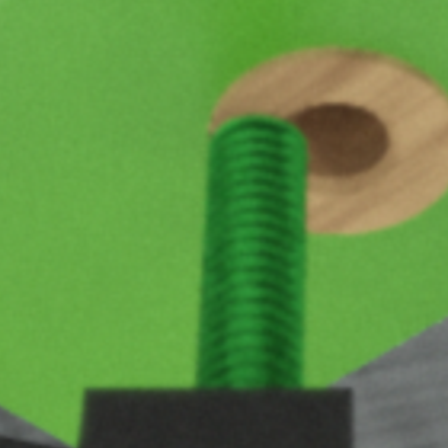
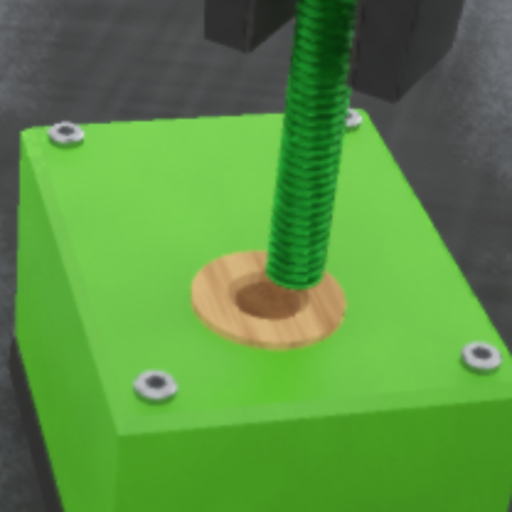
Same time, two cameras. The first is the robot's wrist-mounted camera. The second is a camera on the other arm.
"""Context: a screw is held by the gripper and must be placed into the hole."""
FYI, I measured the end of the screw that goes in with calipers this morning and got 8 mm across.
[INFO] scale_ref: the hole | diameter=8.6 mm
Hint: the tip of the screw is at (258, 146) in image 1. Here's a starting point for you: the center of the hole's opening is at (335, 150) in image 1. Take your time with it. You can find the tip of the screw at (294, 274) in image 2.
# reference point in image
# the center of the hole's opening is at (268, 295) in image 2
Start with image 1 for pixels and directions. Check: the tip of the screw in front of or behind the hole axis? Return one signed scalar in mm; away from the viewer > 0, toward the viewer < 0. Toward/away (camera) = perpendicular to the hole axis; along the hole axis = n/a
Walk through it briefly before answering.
Image 1: tip at (258, 146), hole at (335, 150)
Image 2: tip at (294, 274), hole at (268, 295)
Let g be the gap along the axis, d the offset away from image 1's camera, and s the offset to the right in image 1
s ≈ -6.1 mm
In image 1 it looks -0.3 mm out along the axis: 0.72 g + 0.69 d + 0.02 s = -0.3
In image 2 it looks 3.0 mm across the axis (right is positive): -0.9 d - 0.43 s = 3.0
Solving: g = 0.2 mm, d = -0.4 mm
=> -0.4
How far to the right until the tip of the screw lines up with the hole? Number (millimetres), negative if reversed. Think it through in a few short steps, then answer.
Tip at (258, 146), hole at (335, 150)
Gap along the axis ≈ 0.1 mm
Pushed straight in, it lands at (258, 144)
Its miss has a component of 77.3 px to the left
Scale that way ≈ 12.77 px/mm
Offset = 77.3 / 12.77 = 6.1 mm
=> 6.1
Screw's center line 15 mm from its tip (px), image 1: (253, 293)
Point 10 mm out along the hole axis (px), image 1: (335, 245)
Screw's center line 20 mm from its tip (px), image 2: (311, 141)
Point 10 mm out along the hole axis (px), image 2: (276, 230)
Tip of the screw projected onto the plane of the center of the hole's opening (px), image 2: (294, 274)
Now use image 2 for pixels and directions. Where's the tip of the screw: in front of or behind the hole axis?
Behind
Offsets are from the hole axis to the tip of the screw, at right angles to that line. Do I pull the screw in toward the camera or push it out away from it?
Pull it in toward the camera, 5.3 mm.
